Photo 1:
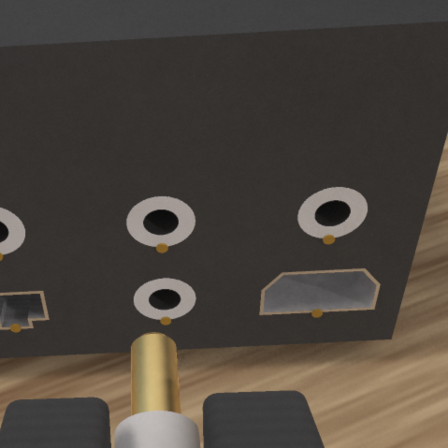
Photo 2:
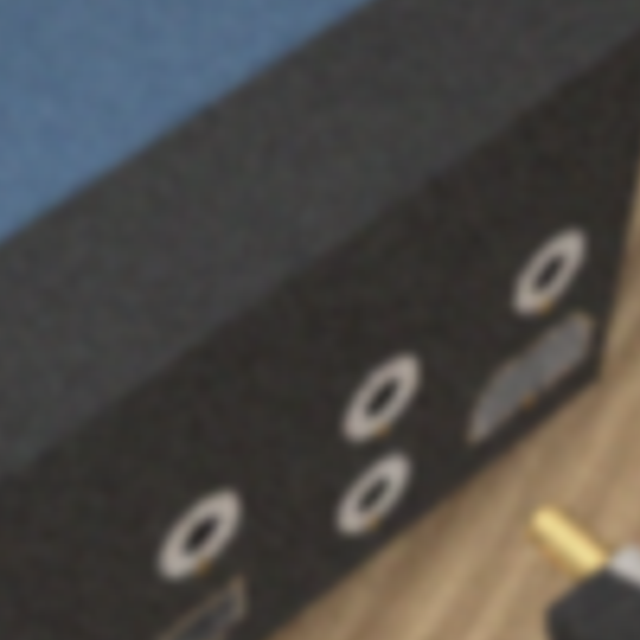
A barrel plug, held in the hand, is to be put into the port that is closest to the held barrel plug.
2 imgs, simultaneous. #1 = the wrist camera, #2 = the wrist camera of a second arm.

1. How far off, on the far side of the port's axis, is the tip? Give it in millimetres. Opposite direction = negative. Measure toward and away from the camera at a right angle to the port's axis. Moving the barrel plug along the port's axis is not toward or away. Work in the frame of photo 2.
-5.9

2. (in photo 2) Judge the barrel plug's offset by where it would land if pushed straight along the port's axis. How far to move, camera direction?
5.9 mm away from the camera.
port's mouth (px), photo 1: [160, 222]
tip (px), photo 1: [153, 341]
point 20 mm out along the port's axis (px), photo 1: [167, 327]
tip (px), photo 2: [537, 516]
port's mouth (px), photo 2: [381, 398]
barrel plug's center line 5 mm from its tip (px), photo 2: [570, 544]
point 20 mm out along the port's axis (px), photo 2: [505, 503]
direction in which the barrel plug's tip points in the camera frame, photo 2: [-0.70, -0.62, 0.36]
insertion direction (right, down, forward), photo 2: [-0.70, -0.62, 0.36]
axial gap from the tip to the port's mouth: 26.1 mm
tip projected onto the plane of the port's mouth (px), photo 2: [372, 377]
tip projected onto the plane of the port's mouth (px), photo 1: [147, 197]
